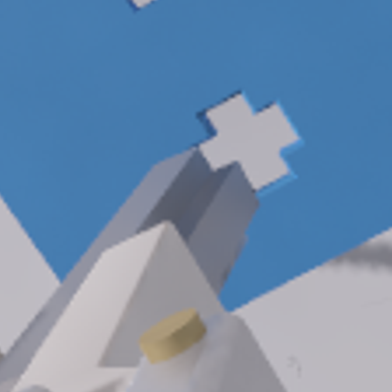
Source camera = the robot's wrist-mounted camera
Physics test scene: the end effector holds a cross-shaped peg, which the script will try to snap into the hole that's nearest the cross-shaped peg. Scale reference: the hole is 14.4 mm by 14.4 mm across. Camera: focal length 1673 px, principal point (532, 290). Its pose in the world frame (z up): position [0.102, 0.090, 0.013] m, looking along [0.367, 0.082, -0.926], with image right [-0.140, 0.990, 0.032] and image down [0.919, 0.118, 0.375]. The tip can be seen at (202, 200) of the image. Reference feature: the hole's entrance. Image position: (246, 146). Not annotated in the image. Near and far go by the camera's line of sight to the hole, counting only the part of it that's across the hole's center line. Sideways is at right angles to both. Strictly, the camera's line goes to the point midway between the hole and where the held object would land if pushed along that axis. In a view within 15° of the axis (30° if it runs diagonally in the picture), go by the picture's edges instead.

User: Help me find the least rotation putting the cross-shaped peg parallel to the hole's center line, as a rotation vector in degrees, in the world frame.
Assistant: [-2, 2, 0]

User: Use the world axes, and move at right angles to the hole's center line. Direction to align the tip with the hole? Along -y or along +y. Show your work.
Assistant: Move right ≈ 2.5 mm, along [0.31, 0.95, 0.00]
Move to the far side ≈ 0.0 mm, along [0.95, -0.31, 0.00]
y: 2.5 × 0.95 + 0.0 × -0.31 = 2.4 mm
Final answer: +y

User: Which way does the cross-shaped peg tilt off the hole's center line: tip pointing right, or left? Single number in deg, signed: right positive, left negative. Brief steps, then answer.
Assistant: Tip at (202, 200)
10 mm back along its center line: (188, 223)
If it were straight, that would be at (191, 225)
The difference has a component of 3.6 px left
At about 7.98 px/mm, that's 3.6 / 7.98 = 0.5 mm
Its back end leans asin(0.5 / 10) = 3° that way, so its tip points right
Final answer: +3

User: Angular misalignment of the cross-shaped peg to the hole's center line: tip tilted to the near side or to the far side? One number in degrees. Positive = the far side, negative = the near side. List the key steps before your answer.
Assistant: If it were straight, the cross-shaped peg would be seen about 21° from end-on
It's seen about 20° from end-on
Its back end leans 21 - 20 = 1° to the near side, so its tip points to the far side
Final answer: +1

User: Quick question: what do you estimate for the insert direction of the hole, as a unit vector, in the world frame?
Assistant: [0.00, 0.00, -1.00]

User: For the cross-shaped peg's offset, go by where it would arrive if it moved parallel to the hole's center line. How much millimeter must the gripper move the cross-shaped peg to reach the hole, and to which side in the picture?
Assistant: 2.5 mm to the right

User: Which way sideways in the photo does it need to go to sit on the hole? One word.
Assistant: right

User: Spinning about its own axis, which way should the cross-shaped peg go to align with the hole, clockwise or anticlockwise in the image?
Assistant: It should go anticlockwise.

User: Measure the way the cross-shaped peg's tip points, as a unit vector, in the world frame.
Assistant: [0.03, 0.04, -1.00]

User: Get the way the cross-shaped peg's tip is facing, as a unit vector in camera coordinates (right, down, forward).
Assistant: [0.00, -0.34, 0.94]

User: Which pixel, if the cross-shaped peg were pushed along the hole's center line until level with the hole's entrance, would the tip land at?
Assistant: (231, 139)
